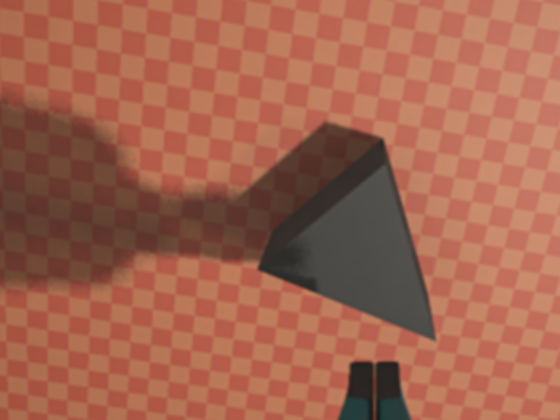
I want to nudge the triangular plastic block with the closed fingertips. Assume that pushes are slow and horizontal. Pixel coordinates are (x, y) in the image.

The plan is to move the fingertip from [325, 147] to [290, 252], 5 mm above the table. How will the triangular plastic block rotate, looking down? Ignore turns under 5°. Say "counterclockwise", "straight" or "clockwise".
counterclockwise

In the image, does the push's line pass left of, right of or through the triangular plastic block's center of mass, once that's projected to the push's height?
Left of it

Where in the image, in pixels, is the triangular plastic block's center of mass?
[361, 241]

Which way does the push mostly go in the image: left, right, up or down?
down
